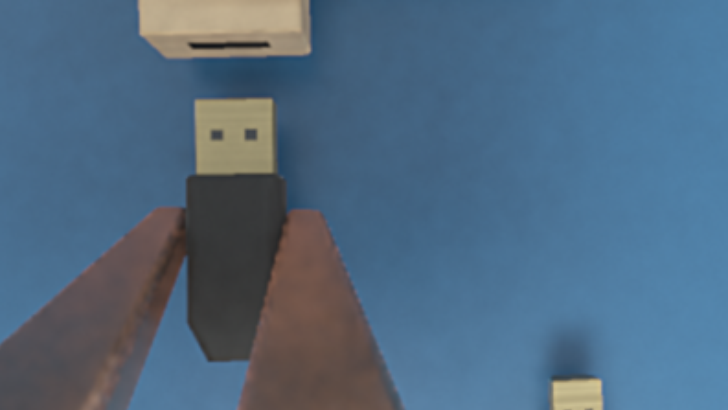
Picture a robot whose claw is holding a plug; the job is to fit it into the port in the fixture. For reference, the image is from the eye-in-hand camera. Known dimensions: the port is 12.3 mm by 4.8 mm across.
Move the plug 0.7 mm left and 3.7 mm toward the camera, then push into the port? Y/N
Yes. It's already straight, so go ahead.
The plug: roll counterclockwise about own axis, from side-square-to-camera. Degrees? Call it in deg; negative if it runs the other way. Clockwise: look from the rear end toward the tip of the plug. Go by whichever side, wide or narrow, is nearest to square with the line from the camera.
11
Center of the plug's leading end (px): (236, 101)
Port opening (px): (229, 45)
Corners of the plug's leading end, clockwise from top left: (194, 99), (272, 97), (276, 103), (201, 104)
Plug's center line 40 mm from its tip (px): (239, 356)
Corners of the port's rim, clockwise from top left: (186, 42), (268, 40), (271, 48), (192, 49)
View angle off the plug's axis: 78°
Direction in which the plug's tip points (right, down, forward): [-0.02, -1.00, 0.04]
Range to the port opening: 14.8 cm
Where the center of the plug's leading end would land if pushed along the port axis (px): (234, 50)
